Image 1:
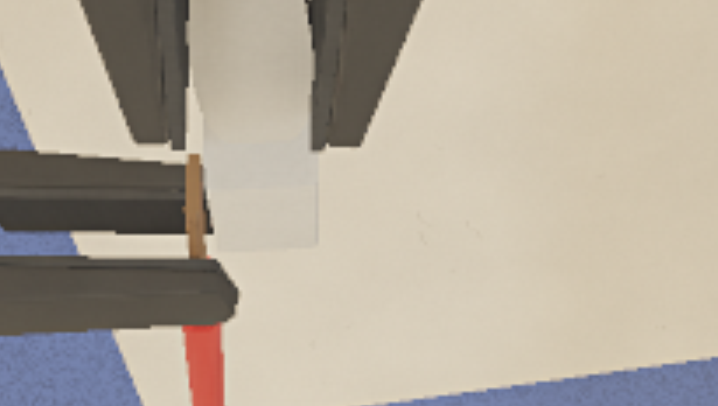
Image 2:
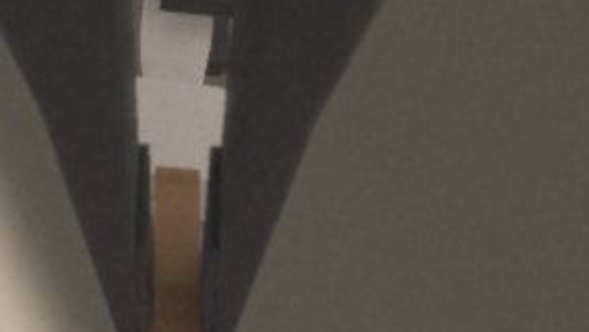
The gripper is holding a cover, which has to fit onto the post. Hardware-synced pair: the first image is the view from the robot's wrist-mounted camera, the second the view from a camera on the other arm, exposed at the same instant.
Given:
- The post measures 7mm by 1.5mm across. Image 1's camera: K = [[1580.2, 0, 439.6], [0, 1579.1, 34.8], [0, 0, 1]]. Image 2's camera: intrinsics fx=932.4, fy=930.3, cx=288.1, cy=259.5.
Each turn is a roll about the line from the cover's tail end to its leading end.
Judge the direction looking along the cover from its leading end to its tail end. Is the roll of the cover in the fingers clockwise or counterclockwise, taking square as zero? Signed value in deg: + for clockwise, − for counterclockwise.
2.9
